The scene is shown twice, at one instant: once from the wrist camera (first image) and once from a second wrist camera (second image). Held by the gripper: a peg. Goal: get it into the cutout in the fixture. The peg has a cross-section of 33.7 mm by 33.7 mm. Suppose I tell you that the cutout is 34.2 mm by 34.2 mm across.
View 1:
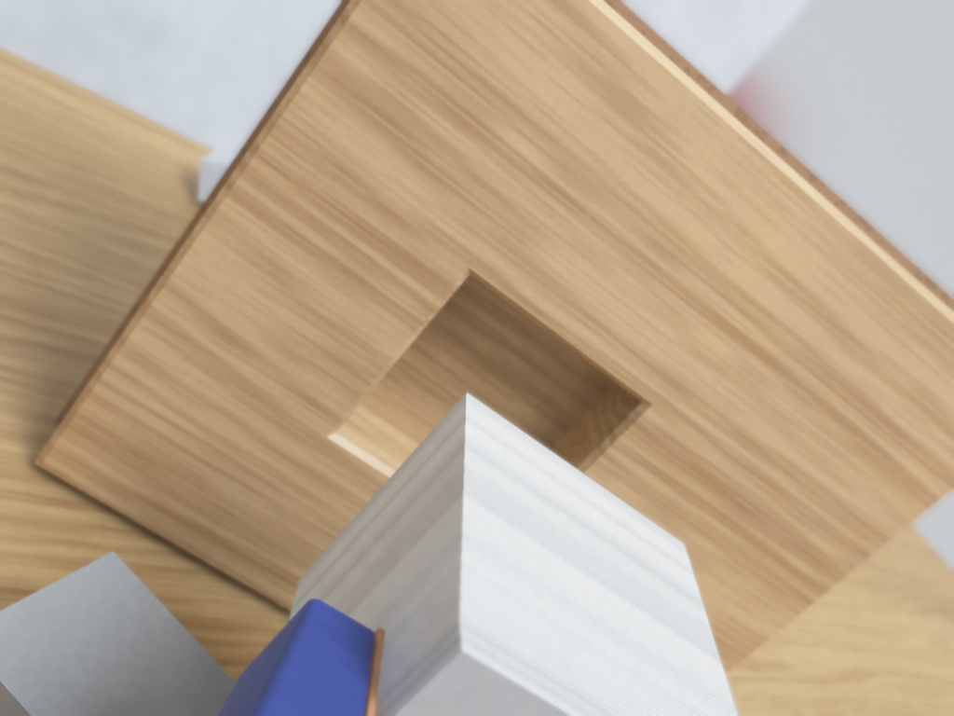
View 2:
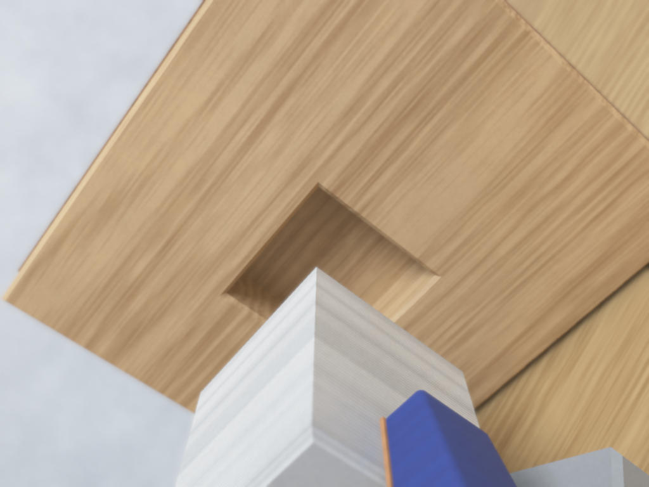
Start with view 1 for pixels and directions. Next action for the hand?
It's lined up and straight, so guide it straight in.
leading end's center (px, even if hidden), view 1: (489, 555)
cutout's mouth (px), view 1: (488, 420)
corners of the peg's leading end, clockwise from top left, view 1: (468, 400), (668, 539), (507, 686), (314, 571)
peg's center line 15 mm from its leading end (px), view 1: (490, 641)
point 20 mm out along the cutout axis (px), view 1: (489, 493)
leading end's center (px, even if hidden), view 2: (330, 377)
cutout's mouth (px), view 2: (329, 286)
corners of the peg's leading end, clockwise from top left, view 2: (317, 272), (451, 368), (341, 467), (210, 387)
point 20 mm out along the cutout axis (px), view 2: (329, 336)
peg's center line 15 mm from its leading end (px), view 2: (330, 436)
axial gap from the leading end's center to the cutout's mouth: 33.3 mm
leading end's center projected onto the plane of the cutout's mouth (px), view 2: (329, 286)
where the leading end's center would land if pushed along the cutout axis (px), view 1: (487, 421)
